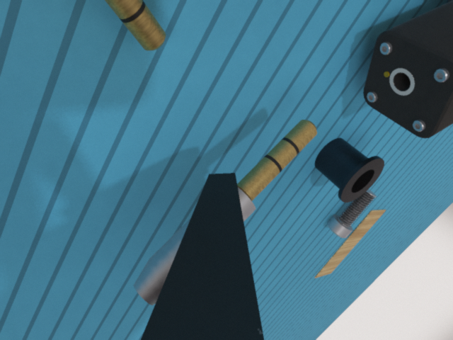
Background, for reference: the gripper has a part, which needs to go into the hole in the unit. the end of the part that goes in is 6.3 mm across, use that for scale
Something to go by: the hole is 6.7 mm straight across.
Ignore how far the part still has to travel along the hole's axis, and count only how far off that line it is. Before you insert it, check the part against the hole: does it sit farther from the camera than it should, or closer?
Closer
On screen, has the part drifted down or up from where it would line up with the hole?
Up
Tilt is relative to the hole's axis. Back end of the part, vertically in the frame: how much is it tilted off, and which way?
16°, down
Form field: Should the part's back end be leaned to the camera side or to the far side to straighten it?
The back end should be leaned 3° to the camera side.
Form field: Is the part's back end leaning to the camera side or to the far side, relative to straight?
The back end leans 3° to the far side.
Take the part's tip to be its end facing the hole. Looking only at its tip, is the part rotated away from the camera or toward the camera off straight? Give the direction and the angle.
Toward the camera, 3°
